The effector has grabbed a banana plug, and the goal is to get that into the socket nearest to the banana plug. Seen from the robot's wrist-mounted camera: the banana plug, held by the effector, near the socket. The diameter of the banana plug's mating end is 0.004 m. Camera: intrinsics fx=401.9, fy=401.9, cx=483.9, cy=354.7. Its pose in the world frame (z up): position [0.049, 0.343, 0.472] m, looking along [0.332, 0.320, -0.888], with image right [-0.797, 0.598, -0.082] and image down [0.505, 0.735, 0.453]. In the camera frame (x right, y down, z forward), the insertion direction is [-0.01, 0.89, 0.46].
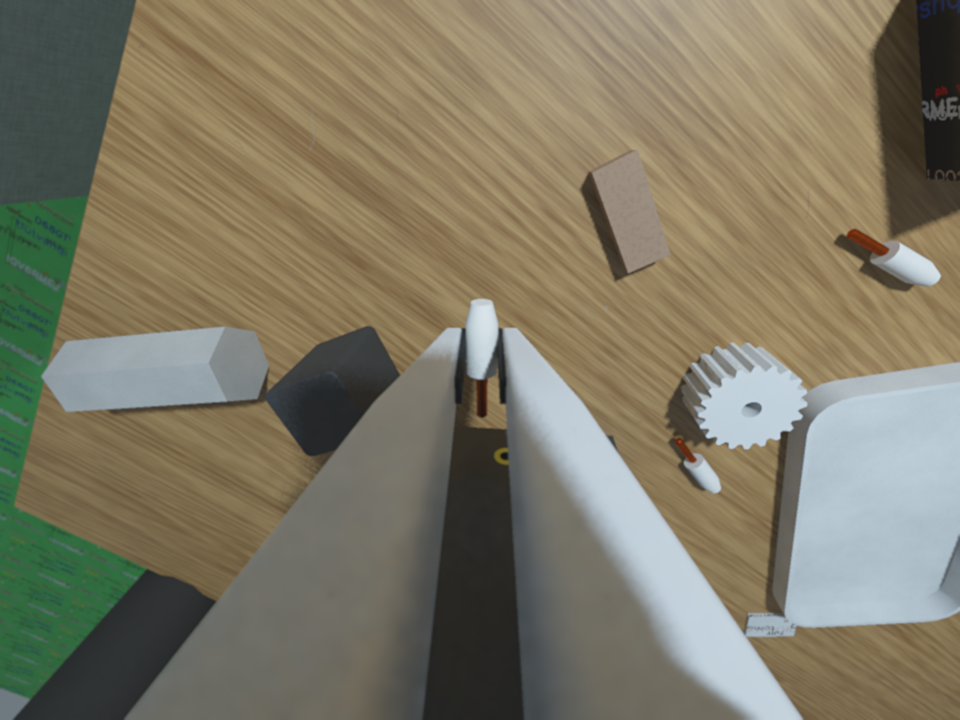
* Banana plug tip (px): [482, 415]
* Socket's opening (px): [506, 456]
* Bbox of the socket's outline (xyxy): [499, 451, 512, 460]
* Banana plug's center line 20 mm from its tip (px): [481, 366]
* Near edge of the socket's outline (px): [506, 460]
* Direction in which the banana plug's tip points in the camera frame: [0.00, 0.90, 0.44]
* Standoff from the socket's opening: 8.4 mm
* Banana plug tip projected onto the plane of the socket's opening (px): [481, 434]
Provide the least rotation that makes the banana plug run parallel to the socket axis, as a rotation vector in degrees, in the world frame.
[-1, 1, -1]
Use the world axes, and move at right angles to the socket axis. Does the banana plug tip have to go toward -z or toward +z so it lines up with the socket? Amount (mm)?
11.0 mm +z
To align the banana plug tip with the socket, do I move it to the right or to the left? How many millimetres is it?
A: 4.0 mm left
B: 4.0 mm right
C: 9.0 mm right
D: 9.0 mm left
C
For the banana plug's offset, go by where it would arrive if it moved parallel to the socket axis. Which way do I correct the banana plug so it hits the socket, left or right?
right
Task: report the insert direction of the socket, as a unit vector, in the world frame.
[0.61, 0.79, 0.00]
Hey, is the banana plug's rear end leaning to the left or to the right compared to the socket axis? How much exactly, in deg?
1° left
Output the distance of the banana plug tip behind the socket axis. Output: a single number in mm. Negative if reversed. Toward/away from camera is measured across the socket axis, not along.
11.4
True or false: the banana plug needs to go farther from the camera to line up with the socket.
False
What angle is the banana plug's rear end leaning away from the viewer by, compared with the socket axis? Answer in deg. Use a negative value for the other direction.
1
